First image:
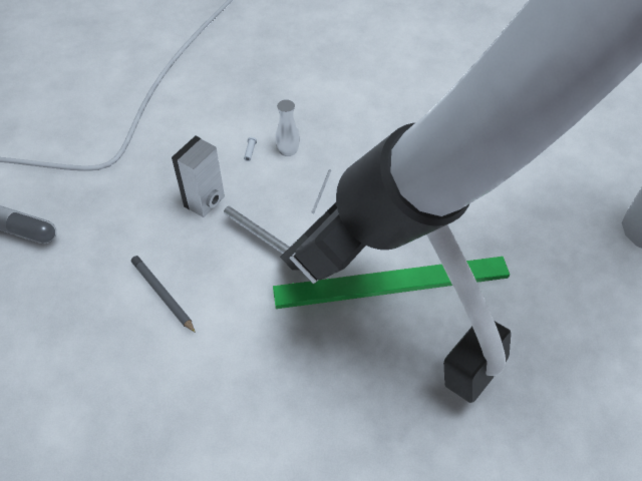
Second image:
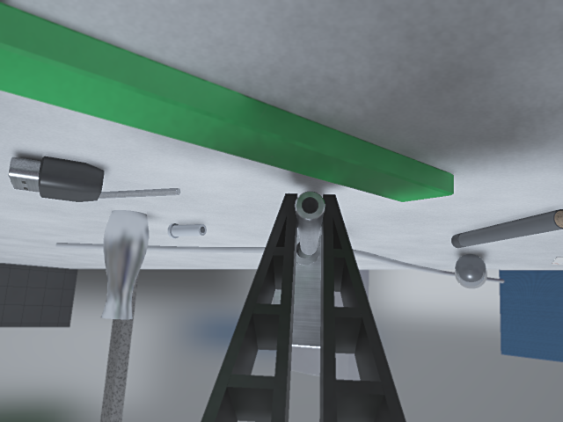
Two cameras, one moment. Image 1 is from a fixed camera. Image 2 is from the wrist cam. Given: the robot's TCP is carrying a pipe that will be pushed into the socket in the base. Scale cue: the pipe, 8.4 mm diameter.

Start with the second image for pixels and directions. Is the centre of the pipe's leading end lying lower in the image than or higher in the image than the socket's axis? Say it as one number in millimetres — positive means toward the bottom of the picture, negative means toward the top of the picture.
0.3
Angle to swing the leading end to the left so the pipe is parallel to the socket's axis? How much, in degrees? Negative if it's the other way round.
-4
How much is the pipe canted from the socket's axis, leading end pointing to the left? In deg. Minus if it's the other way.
4
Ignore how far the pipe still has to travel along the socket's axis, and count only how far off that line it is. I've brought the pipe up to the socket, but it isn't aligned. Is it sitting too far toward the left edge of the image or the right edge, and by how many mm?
The right edge, 3.2 mm
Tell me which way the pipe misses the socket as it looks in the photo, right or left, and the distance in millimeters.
Right, 3.2 millimeters
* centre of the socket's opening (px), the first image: (215,199)
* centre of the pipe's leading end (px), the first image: (226,209)
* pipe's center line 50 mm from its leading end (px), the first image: (270,239)
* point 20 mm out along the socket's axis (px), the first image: (233,209)
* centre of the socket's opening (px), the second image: (305,249)
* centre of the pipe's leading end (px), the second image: (308,246)
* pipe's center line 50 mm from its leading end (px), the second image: (309,231)
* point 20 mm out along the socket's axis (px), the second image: (301,244)
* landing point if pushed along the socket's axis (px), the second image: (311,249)
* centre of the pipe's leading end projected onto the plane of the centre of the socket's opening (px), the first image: (212,202)
